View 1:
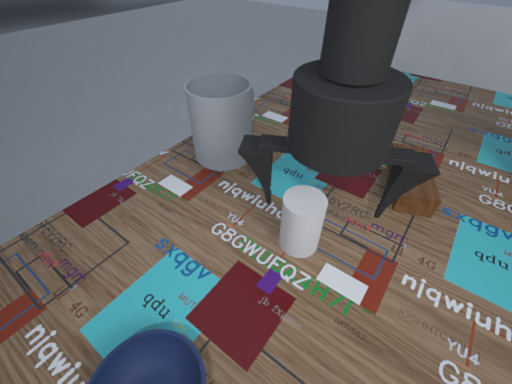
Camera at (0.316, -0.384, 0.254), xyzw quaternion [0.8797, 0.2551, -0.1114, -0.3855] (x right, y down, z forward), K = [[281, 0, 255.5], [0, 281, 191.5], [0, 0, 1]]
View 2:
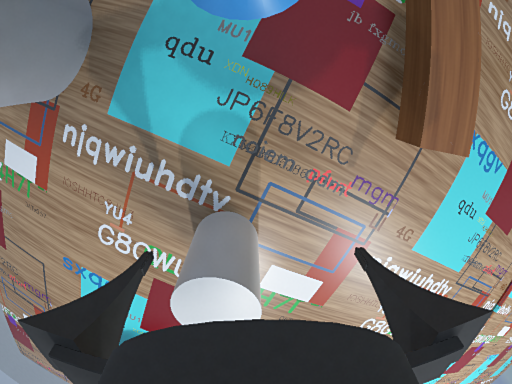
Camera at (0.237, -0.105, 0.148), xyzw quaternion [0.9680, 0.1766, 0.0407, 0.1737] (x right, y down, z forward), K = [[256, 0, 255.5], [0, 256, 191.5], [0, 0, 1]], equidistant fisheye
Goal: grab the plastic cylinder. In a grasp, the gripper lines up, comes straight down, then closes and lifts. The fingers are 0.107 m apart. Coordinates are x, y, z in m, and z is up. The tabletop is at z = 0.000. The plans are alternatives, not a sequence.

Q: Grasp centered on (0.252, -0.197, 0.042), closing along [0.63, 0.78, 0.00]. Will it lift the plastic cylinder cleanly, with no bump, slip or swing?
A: Yes

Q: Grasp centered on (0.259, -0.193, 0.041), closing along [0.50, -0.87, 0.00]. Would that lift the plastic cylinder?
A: Yes.

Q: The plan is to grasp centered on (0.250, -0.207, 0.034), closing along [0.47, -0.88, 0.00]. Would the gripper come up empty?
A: No.

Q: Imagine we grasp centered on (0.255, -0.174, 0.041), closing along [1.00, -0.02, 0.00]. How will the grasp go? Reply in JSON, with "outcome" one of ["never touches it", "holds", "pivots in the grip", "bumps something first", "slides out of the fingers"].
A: {"outcome": "slides out of the fingers"}

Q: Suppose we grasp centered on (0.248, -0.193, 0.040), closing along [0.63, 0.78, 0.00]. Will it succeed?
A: Yes

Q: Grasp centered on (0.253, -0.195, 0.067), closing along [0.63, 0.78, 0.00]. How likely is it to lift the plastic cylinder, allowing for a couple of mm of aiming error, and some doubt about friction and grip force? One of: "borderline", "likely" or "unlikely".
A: borderline

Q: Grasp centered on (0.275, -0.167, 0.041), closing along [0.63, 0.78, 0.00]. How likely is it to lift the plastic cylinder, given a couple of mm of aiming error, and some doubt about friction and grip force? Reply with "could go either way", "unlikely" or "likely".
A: unlikely

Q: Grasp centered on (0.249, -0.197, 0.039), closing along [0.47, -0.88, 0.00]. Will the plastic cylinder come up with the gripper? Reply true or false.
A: true

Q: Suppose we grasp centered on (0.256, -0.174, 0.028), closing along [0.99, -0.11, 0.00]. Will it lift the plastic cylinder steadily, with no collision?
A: No

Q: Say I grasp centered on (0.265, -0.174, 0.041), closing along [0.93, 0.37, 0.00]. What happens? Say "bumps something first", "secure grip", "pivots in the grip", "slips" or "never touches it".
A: slips
